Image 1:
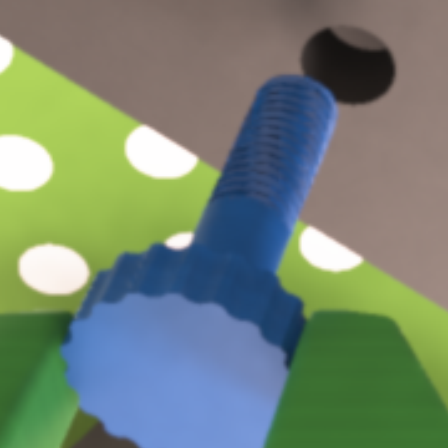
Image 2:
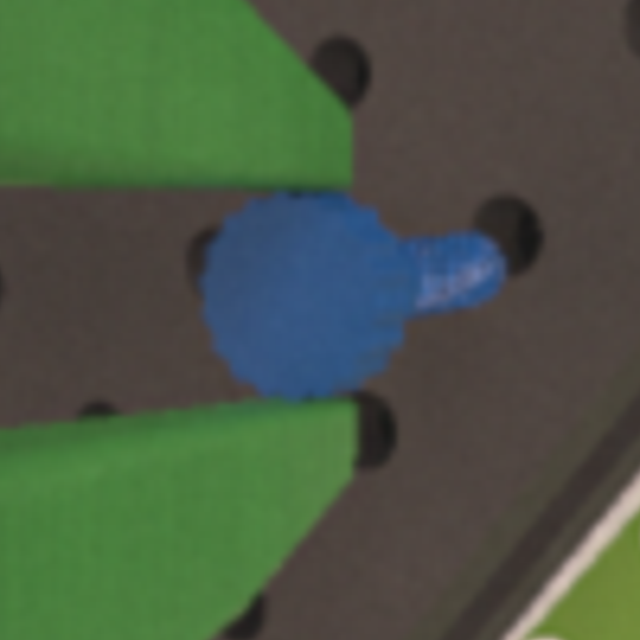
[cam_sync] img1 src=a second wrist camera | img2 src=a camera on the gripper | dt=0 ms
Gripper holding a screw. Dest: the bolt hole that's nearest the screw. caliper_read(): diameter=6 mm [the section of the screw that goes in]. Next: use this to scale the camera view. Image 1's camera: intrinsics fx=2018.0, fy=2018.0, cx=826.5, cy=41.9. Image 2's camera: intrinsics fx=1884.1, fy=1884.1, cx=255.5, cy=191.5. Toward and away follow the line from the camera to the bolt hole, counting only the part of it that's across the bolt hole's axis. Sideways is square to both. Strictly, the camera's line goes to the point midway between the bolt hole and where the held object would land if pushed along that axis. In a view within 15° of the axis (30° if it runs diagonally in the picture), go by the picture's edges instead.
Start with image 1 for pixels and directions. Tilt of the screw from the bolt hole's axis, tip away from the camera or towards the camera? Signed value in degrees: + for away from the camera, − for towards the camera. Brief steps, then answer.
If it were straight, the screw would be seen about 36° from end-on
It's seen about 41° from end-on
Its back end leans 41 - 36 = 5° away from the camera, so its tip points towards the camera
Answer: -5
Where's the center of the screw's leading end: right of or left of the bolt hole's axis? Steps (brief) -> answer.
Tip at [297, 105], bolt hole at [348, 65]
Gap along the axis ≈ 5.3 mm
Pushed straight in, it lands at [313, 65]
Its miss has a component of 32.3 px left
Scale that way ≈ 13.97 px/mm
Offset = 32.3 / 13.97 = 2.3 mm
Answer: Left
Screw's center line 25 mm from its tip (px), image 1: [191, 355]
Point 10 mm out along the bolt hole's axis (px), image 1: [319, 143]
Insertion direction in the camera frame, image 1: [0.00, -0.53, 0.85]
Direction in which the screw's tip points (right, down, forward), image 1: [0.05, -0.59, 0.81]
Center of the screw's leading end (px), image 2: [471, 268]
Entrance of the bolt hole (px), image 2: [505, 236]
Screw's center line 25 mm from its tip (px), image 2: [303, 294]
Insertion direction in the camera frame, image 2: [0.61, 0.01, 0.79]
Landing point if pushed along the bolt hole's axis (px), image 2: [505, 267]
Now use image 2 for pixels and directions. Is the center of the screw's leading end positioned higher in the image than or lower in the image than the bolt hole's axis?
Lower
